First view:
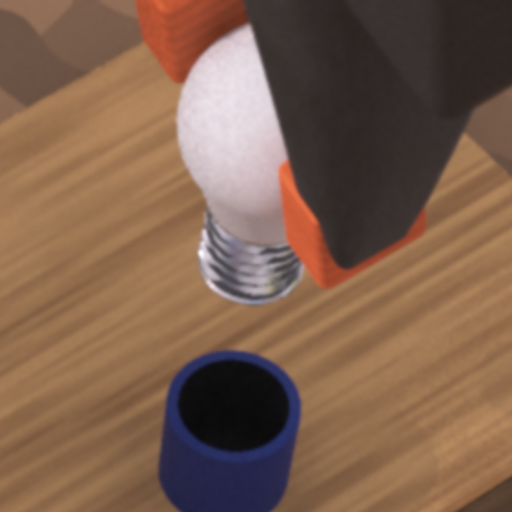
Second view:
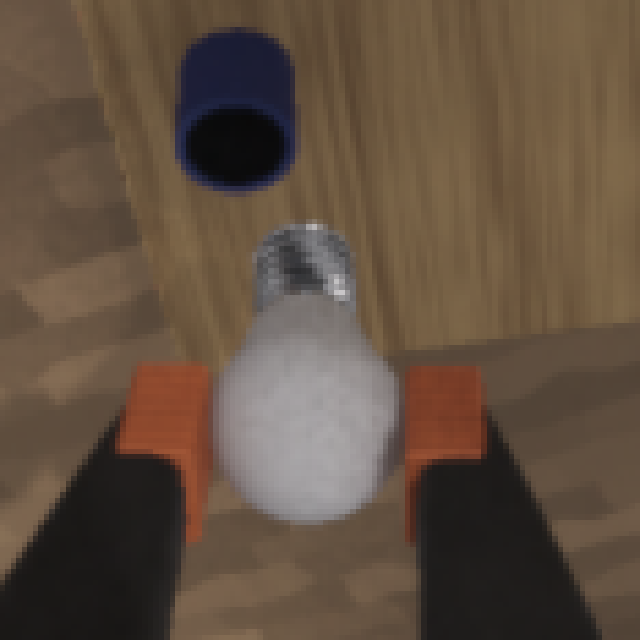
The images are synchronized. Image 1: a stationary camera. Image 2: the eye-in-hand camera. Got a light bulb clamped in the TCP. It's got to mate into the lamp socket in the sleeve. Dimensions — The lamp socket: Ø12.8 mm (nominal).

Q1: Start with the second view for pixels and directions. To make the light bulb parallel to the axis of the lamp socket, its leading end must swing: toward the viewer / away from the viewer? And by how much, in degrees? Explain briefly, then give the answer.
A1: If it were straight, the light bulb would be seen about 43° from end-on
It's seen about 45° from end-on
Its rear end leans 45 - 43 = 2° away from the viewer, so its leading end points toward the viewer
Answer: Away, 2°
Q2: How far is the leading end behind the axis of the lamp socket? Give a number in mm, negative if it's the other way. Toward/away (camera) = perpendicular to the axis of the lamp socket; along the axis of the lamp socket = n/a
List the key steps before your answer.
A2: The second view: leading end at [303, 255], lamp socket at [236, 146]
The first view: leading end at [249, 265], lamp socket at [233, 405]
Let g be the gap along the axis, d the offset away from the second view's camera, and s the offset to the right in the second view
s ≈ 8.0 mm
In the second view it looks 12.8 mm out along the axis: 0.63 g + 0.77 d - 0.03 s = 12.8
In the first view it looks -0.7 mm across the axis (right is positive): 0.8 d - 0.6 s = -0.7
Solving: g = 14.4 mm, d = 5.1 mm
Answer: 5.1
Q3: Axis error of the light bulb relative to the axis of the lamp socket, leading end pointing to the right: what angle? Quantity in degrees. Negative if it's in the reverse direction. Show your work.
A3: Leading end at [303, 255]
30 mm back along its center line: [308, 457]
If it were straight, that would be at [311, 451]
The difference has a component of 3.3 px to the left
At about 9.49 px/mm, that's 3.3 / 9.49 = 0.3 mm
Its rear end leans asin(0.3 / 30) = 1° that way, so its leading end points to the right
Answer: 1
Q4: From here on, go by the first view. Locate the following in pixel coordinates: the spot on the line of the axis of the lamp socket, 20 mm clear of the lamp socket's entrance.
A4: [249, 304]
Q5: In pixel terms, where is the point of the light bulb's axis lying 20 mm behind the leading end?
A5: [273, 153]
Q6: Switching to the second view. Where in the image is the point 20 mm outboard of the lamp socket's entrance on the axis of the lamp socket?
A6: [234, 258]
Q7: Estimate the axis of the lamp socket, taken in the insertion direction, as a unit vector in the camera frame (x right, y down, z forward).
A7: [-0.07, -0.67, 0.74]
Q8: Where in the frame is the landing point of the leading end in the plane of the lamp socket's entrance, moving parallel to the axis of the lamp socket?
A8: [300, 177]
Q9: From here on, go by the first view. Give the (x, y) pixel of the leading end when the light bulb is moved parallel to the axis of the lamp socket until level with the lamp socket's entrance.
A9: [238, 337]
